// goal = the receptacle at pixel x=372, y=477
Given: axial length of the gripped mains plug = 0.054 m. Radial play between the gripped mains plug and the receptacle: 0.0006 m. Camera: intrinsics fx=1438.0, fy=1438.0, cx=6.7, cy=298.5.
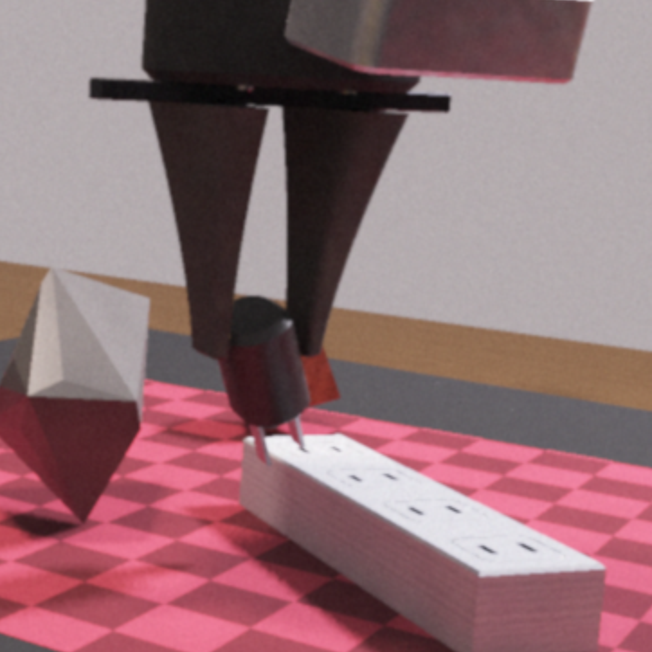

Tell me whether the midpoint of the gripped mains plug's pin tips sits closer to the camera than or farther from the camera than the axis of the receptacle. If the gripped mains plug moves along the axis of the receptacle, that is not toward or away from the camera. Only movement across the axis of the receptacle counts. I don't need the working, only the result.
Closer
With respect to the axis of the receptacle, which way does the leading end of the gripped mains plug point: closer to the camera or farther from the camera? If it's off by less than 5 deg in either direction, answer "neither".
Farther
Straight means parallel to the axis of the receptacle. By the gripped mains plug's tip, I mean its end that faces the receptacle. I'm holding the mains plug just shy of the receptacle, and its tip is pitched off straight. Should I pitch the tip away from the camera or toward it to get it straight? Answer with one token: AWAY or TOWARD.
TOWARD
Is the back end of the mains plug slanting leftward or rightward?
It slants leftward.
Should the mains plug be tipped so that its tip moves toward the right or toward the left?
Its tip should move toward the left.
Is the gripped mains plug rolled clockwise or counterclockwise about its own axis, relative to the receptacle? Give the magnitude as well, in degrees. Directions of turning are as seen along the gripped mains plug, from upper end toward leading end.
5 deg counterclockwise
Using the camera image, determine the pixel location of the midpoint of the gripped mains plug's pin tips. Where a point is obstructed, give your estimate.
(281, 452)
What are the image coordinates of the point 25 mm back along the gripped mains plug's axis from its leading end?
(266, 390)
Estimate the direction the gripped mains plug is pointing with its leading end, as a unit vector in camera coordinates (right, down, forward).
[0.28, 0.82, 0.49]
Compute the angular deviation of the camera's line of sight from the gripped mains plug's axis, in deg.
52
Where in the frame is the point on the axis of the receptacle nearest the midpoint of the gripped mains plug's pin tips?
(375, 448)
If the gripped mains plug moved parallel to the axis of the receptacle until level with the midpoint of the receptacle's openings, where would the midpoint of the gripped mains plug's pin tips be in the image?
(279, 482)
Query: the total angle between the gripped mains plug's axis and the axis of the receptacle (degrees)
29
